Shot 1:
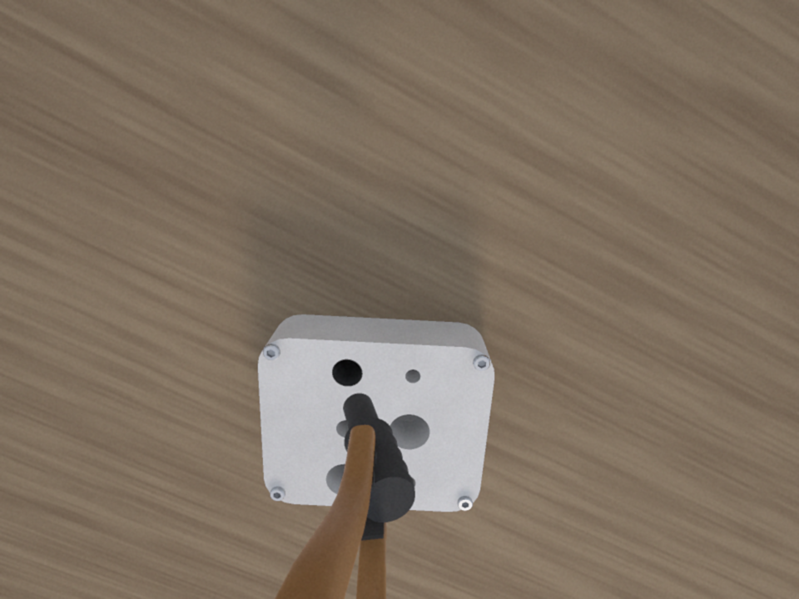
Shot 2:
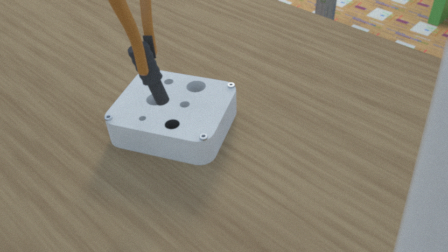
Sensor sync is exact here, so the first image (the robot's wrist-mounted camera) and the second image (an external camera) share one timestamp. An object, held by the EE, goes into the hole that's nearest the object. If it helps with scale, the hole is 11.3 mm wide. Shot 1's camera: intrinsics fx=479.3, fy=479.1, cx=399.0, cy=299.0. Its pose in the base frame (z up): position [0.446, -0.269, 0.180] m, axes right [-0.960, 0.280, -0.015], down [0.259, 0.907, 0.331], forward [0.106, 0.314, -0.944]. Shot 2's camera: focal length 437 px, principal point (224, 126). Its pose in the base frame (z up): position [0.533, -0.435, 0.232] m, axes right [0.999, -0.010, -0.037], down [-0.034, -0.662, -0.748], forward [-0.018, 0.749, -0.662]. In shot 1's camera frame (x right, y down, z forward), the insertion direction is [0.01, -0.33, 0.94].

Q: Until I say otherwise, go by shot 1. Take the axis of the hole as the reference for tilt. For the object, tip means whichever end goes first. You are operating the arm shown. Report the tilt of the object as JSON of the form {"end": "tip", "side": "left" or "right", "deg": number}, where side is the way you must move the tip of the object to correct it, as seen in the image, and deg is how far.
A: {"end": "tip", "side": "right", "deg": 15}
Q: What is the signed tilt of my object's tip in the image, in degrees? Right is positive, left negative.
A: -15°
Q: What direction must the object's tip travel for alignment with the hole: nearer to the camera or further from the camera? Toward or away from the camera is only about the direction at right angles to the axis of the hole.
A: nearer
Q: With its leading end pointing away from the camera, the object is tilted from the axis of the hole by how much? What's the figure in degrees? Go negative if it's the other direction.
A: +4
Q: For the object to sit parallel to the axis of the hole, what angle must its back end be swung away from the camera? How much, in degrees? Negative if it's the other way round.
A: +4
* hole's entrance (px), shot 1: (347, 373)
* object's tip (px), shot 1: (357, 405)
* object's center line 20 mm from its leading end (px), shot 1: (369, 440)
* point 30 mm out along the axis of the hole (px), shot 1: (335, 419)
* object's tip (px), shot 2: (163, 101)
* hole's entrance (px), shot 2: (172, 124)
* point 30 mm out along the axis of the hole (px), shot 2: (167, 91)
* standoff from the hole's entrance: 18.0 mm
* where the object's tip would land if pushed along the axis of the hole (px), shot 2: (166, 120)
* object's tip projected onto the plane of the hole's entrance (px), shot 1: (362, 379)
